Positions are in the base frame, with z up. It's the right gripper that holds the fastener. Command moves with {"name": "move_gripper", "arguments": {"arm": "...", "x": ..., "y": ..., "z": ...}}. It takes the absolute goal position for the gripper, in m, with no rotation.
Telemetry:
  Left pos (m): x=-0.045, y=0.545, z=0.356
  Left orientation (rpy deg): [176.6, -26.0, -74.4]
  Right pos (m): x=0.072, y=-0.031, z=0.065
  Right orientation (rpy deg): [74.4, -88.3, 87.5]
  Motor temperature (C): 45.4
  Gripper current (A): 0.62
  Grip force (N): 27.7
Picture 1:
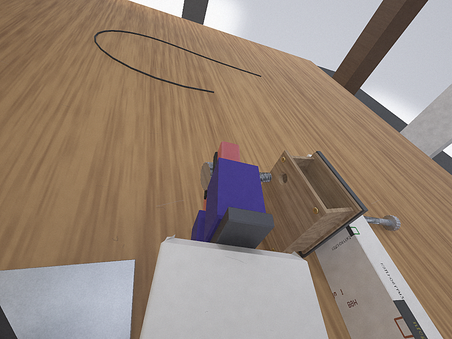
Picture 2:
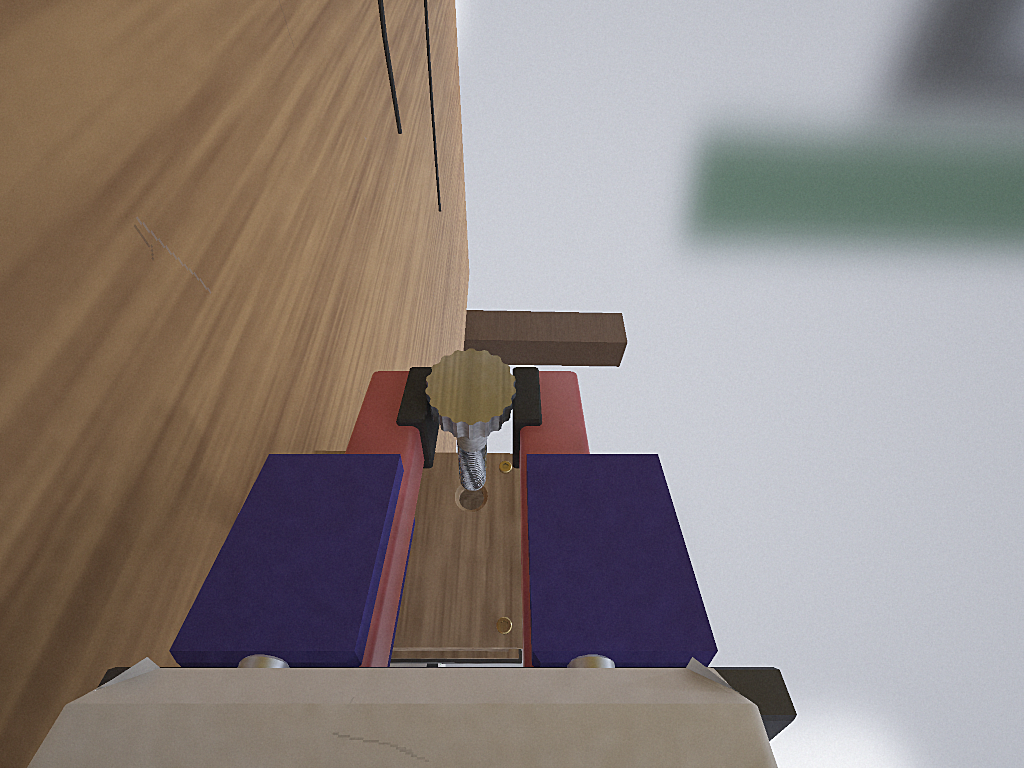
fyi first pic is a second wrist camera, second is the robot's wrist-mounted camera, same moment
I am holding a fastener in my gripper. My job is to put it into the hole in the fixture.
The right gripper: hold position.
{"name": "move_gripper", "arguments": {"arm": "right", "x": 0.072, "y": -0.031, "z": 0.065}}
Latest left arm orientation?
[176.6, -26.0, -74.4]
